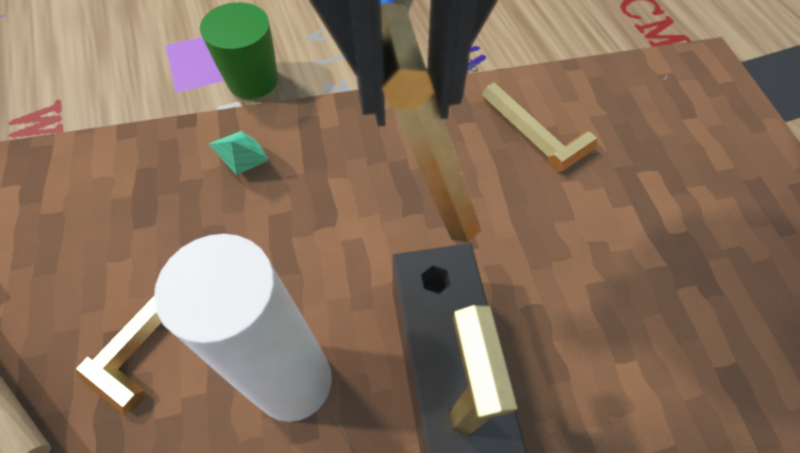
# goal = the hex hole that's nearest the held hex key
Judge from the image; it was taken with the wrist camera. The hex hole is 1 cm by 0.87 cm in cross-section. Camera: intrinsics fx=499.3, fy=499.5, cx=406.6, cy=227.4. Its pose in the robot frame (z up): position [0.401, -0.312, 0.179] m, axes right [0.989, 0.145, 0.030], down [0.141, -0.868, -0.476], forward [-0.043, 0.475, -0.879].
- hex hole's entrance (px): (435, 279)
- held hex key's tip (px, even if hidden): (464, 229)
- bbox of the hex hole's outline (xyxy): [421, 265, 450, 293]
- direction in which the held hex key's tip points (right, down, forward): [0.30, 0.55, 0.78]
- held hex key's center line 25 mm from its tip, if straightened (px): (480, 172)
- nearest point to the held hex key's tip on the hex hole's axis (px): (446, 225)
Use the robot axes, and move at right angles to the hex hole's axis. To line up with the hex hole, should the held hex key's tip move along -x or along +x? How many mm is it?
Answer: 4.6 mm -x
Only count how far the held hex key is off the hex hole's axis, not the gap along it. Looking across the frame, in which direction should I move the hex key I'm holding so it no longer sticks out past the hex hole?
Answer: To the left.
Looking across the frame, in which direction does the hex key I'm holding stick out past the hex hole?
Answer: To the right.
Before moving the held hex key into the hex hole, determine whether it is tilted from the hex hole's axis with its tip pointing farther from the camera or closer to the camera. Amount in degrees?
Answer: 2° closer
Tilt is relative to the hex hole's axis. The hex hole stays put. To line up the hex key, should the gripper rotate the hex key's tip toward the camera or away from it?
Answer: Rotate the tip 2° away from the camera.
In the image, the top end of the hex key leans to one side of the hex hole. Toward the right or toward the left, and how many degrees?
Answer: Toward the left, 21°
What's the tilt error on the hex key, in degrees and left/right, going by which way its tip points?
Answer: 21° right
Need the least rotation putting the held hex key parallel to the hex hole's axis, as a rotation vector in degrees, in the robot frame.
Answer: [4, 20, 0]
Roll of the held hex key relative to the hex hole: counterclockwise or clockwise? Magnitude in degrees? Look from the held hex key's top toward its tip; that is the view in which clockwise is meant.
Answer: 1° counterclockwise
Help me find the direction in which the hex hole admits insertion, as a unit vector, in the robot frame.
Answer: [0.00, 0.00, -1.00]
